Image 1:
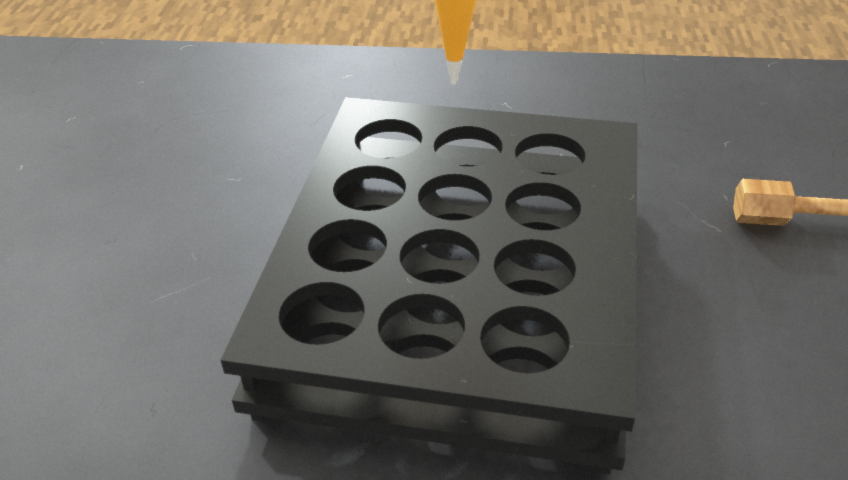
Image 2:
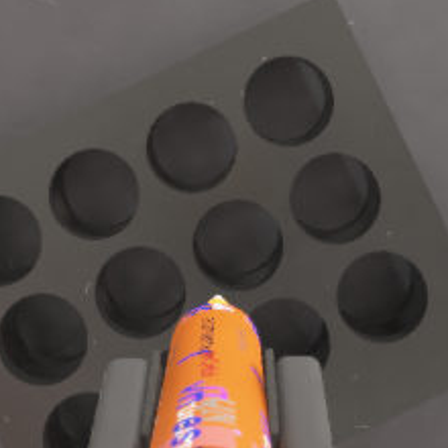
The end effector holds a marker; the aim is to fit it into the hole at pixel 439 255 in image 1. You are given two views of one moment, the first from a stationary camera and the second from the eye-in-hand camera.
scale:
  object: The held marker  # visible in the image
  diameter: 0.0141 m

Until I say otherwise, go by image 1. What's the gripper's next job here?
Move the marker 4 mm left and 20 mm to the near side. Then push it straight in.
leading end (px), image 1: (454, 82)
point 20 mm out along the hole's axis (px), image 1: (438, 197)
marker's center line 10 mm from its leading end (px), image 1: (454, 48)
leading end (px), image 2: (217, 299)
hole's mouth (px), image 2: (140, 292)
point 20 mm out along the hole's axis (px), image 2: (131, 314)
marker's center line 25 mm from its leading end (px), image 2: (216, 339)
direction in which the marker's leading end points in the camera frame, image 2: [0.01, 0.02, 1.00]
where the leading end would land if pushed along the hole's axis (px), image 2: (219, 256)
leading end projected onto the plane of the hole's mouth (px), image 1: (453, 207)
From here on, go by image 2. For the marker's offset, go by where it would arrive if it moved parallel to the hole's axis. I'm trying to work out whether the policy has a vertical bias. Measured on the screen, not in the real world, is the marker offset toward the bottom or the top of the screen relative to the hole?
Top
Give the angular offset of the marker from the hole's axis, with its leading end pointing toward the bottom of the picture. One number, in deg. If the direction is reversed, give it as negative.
-1
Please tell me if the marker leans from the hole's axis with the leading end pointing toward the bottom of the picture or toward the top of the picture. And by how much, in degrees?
1° up
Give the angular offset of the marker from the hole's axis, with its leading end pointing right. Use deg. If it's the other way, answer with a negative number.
0
